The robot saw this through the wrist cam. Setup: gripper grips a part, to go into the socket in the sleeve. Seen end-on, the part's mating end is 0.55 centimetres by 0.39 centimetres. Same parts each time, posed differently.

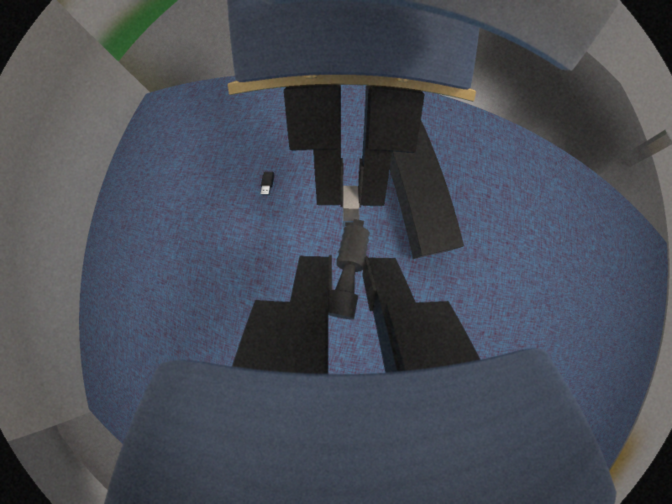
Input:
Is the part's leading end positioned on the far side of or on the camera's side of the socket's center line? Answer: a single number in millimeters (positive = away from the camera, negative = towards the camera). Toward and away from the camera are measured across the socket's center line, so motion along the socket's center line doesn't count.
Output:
-6
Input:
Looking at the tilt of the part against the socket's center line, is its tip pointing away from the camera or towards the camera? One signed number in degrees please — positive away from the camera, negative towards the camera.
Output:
15.5
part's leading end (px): (358, 222)
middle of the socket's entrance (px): (350, 224)

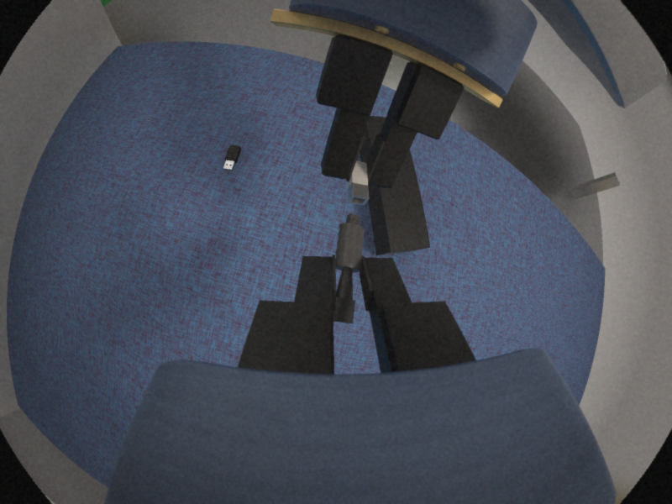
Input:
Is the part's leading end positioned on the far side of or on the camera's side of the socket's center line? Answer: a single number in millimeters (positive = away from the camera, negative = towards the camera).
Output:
3
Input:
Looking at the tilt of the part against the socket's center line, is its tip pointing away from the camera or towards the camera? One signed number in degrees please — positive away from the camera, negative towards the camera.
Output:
-0.7
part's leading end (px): (353, 215)
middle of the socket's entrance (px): (358, 200)

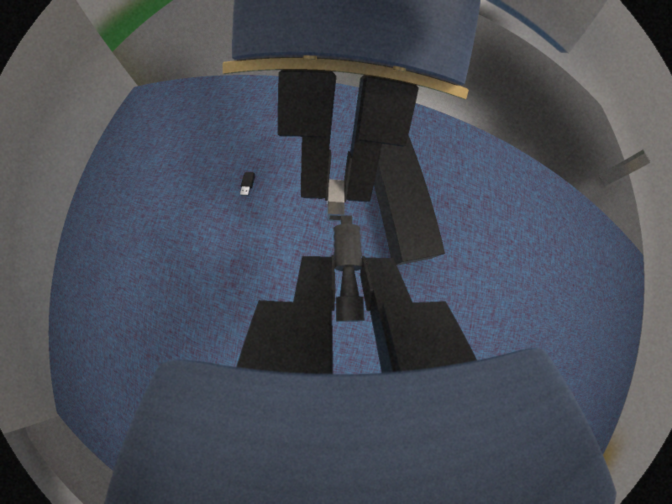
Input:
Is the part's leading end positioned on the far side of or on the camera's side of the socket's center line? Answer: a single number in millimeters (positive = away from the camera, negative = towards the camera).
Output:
-4
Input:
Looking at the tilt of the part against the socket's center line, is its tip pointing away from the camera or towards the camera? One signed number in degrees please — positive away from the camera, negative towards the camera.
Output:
1.9
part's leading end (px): (346, 217)
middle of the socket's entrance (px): (335, 217)

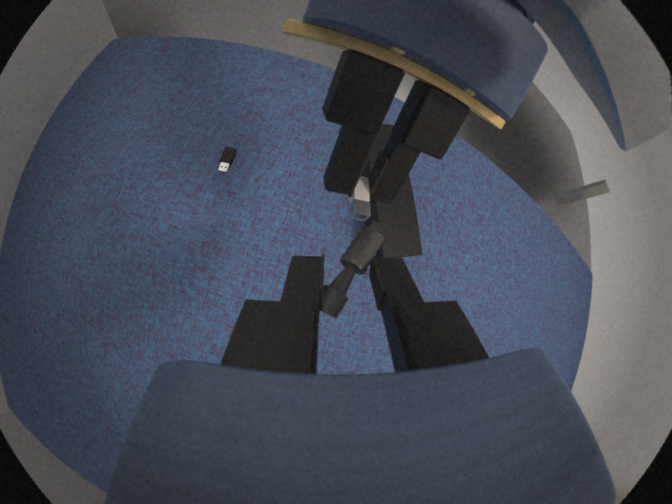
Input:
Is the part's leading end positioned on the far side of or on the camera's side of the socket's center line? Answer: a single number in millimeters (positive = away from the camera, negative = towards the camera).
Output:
3
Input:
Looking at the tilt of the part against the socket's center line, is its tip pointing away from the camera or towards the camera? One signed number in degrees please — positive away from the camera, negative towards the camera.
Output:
13.6
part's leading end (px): (377, 224)
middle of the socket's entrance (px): (359, 216)

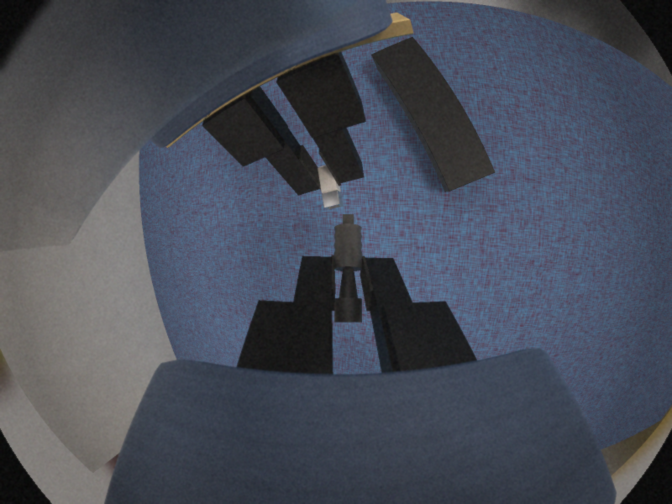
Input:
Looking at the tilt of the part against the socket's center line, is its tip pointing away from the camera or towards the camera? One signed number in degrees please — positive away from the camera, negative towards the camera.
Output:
17.0
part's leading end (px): (347, 215)
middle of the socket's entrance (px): (333, 207)

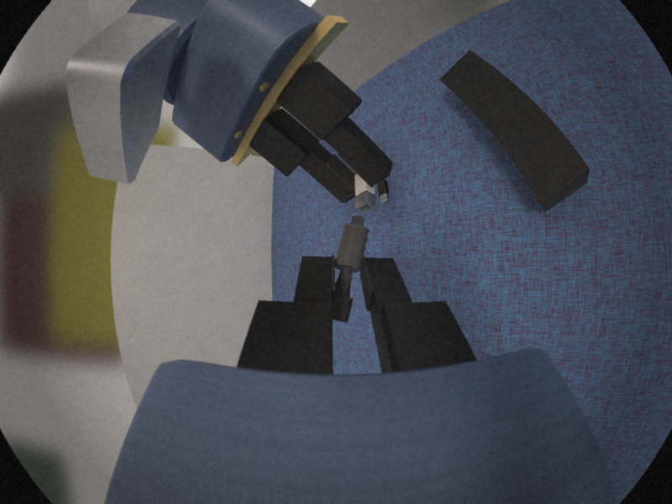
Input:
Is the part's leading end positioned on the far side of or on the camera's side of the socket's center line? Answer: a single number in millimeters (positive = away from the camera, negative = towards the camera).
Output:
-4
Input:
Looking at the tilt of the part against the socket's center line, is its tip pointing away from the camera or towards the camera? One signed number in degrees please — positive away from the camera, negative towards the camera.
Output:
2.7
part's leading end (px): (358, 217)
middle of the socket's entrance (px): (365, 207)

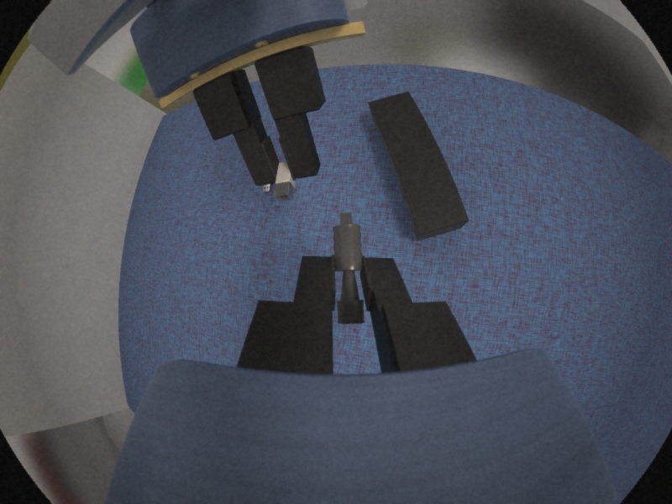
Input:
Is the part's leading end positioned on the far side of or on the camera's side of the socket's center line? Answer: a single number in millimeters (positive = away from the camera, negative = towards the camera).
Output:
-11
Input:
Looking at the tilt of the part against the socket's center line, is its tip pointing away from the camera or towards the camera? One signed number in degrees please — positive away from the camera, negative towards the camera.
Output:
-9.2
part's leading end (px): (345, 213)
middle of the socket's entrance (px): (283, 197)

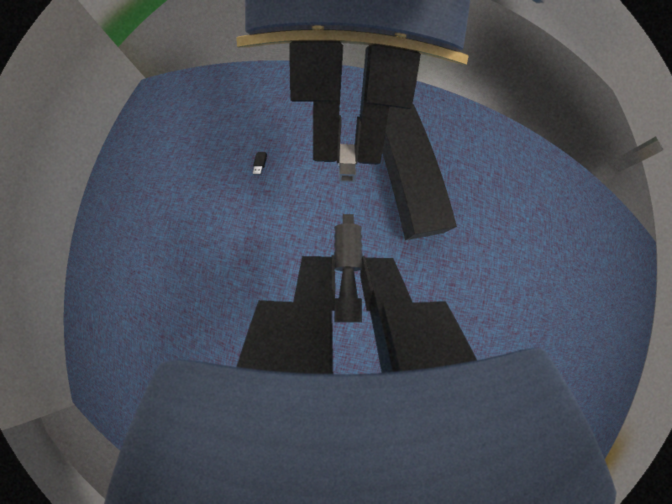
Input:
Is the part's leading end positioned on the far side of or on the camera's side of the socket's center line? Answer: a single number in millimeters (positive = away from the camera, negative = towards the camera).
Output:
0
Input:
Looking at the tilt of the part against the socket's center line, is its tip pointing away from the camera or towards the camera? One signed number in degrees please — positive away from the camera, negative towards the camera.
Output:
0.0
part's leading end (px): (347, 215)
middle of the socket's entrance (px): (347, 178)
